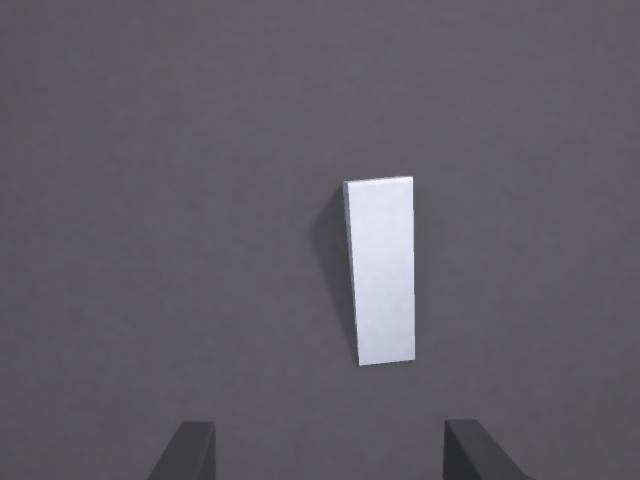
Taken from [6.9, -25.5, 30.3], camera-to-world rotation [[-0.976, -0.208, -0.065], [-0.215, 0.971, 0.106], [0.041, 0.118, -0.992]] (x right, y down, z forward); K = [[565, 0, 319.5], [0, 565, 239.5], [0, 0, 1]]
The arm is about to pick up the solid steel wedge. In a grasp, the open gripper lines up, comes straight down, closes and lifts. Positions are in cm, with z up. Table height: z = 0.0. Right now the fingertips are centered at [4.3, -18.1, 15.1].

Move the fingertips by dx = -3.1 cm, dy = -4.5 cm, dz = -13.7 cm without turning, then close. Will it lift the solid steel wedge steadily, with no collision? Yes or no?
Yes

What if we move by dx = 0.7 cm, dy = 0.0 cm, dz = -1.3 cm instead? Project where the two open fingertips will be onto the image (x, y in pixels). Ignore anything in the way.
[200, 427] and [412, 425]

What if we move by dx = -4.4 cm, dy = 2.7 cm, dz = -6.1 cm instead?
[332, 461] and [492, 459]

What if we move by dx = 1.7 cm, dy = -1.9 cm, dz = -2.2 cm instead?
[183, 352] and [388, 351]

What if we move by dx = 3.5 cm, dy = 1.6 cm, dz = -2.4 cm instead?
[107, 442] and [309, 440]
